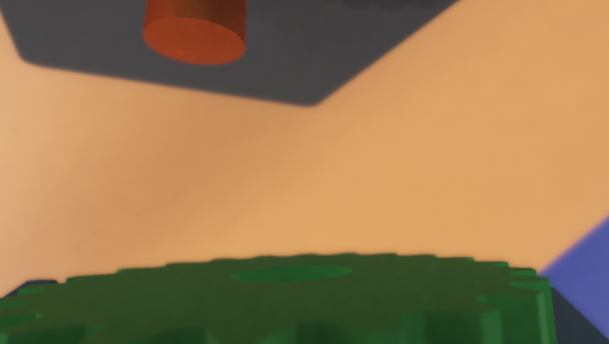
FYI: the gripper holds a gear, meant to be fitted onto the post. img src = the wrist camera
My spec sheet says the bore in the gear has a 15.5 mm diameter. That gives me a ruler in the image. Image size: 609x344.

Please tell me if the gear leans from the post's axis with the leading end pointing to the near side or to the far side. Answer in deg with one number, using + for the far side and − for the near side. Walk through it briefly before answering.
If it were straight, the gear would be seen about 92° from end-on
It's seen about 97° from end-on
Its rear end leans 97 - 92 = 5° to the far side, so its leading end points to the near side
Answer: -5
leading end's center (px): [292, 272]
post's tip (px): [196, 43]
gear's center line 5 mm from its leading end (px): [292, 313]
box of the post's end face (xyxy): [143, 17, 244, 64]
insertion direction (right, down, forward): [-0.04, -0.96, 0.28]
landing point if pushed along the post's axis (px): [293, 47]
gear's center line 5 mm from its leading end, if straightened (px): [292, 313]
